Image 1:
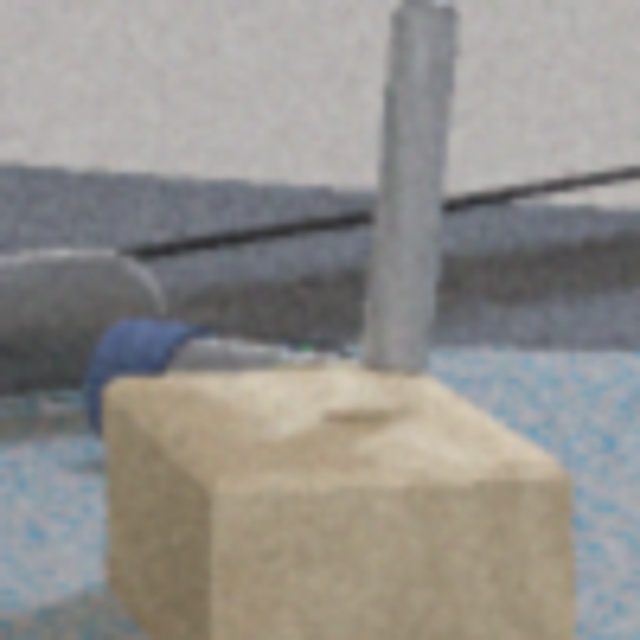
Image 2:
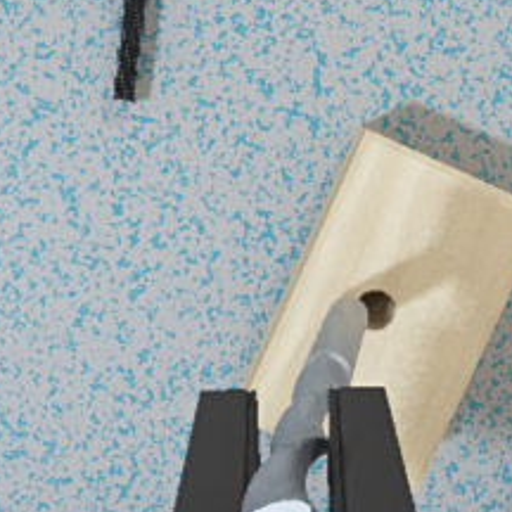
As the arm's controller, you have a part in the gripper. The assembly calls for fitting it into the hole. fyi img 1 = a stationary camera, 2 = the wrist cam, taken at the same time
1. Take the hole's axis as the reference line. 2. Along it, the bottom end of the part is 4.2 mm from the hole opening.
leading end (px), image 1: [394, 373]
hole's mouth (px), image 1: [356, 414]
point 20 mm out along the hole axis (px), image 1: [354, 239]
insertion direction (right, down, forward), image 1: [0.01, 1.00, -0.05]
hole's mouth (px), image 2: [374, 310]
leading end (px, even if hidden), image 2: [348, 315]
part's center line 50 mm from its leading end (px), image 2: [320, 392]
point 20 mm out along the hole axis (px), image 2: [384, 334]
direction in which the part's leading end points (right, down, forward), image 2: [0.08, -0.11, 0.99]
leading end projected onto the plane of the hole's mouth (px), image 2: [346, 311]
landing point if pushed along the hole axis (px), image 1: [394, 409]
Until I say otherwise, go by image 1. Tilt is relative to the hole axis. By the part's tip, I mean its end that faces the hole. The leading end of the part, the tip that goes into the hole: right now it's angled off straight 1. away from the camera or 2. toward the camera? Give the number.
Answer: 2
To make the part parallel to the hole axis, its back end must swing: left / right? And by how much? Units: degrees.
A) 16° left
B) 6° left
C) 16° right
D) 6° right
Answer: B
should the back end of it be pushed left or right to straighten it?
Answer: left
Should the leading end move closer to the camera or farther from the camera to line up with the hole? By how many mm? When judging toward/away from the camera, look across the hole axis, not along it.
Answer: closer, 3.4 mm
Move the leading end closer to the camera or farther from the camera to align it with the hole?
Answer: closer
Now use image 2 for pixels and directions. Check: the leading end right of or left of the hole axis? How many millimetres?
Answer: left, 5.6 mm
